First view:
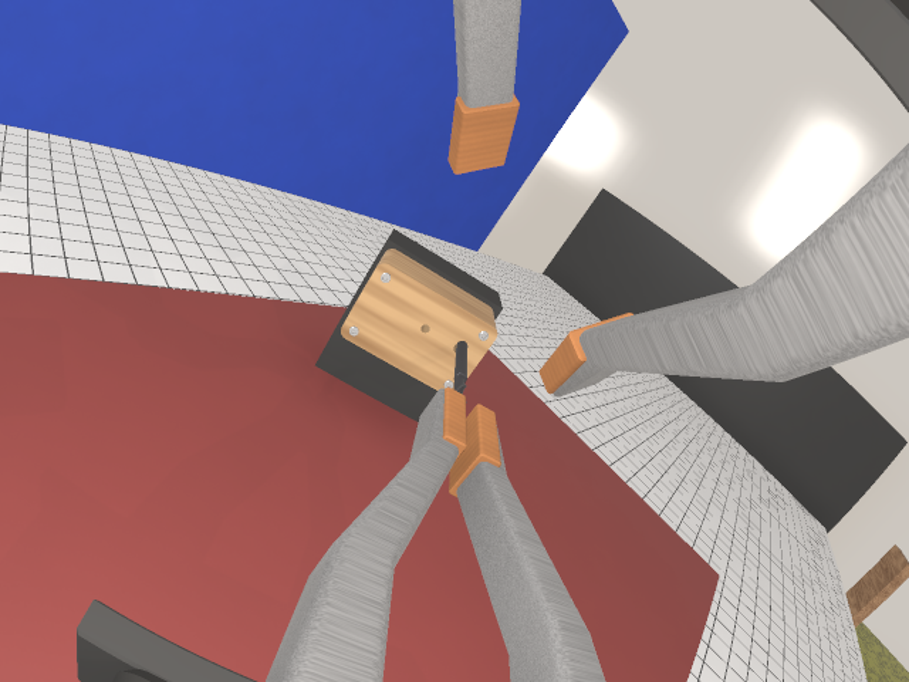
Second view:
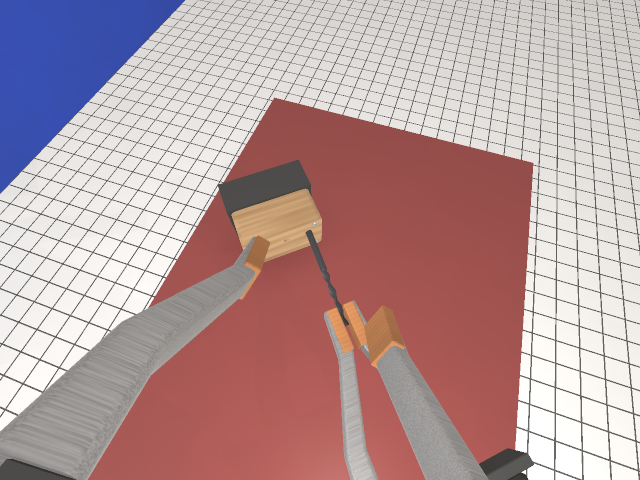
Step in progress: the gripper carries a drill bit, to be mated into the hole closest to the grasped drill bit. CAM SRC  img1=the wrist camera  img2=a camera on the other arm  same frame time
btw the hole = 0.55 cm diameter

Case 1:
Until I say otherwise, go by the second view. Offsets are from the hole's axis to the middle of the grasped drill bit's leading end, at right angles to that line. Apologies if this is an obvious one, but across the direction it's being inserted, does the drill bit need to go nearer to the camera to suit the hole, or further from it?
further

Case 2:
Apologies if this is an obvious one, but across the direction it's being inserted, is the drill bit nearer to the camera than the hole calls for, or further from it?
nearer

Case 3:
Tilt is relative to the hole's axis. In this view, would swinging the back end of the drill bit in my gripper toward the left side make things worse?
Yes

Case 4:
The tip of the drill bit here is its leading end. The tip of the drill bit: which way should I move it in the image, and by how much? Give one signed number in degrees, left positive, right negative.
2°

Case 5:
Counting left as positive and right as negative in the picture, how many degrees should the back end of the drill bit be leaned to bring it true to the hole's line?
-2°
